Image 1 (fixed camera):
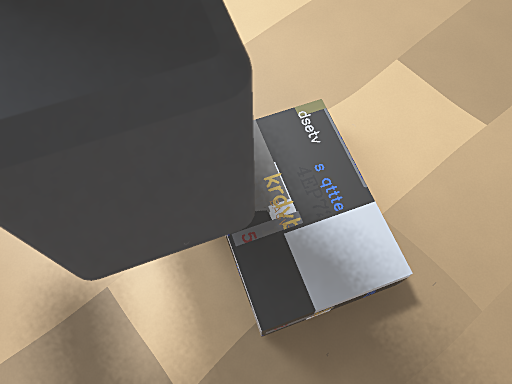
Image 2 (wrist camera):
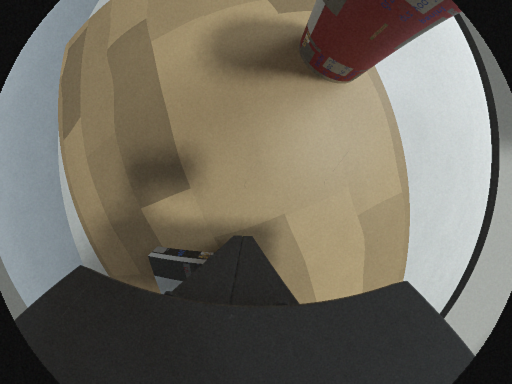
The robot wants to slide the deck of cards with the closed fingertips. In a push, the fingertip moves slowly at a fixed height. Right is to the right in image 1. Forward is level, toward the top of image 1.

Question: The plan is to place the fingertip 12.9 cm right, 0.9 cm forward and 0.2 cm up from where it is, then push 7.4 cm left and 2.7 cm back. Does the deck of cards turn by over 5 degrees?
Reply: No
